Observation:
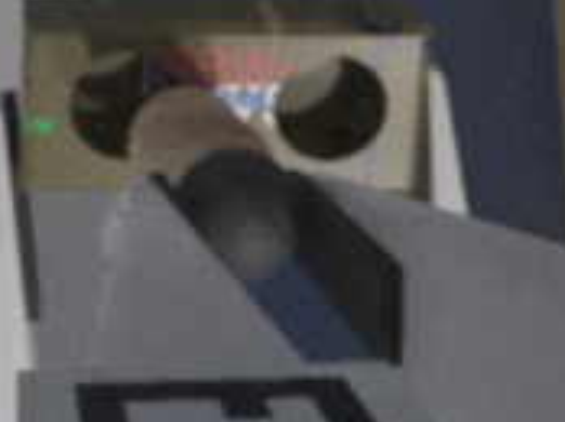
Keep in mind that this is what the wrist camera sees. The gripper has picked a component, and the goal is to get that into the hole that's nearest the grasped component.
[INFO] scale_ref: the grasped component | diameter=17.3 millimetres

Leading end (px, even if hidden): (186, 144)
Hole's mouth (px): (126, 106)
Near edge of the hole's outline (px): (113, 53)
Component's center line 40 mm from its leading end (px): (238, 215)
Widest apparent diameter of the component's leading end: 109 px
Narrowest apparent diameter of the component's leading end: 107 px
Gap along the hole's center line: 8.3 mm
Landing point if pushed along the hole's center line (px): (180, 123)
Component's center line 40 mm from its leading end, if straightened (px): (225, 283)

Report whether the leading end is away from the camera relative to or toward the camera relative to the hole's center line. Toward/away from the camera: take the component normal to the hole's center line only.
Away

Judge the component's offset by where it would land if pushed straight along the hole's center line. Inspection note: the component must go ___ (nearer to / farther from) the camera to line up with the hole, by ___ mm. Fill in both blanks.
Nearer to, 4.6 mm

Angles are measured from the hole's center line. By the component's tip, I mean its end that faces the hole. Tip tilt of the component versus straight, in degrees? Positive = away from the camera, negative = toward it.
+11°

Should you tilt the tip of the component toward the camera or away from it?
toward
